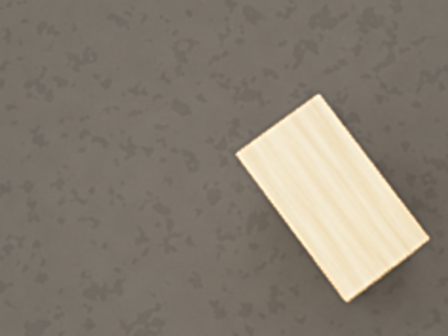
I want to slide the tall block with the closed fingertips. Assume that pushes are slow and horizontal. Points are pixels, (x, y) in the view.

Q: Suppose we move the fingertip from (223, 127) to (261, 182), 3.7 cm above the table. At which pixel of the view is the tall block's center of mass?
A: (335, 211)

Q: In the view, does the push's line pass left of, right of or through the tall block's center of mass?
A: Left of it

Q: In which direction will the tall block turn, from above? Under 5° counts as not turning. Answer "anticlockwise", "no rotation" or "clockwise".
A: anticlockwise
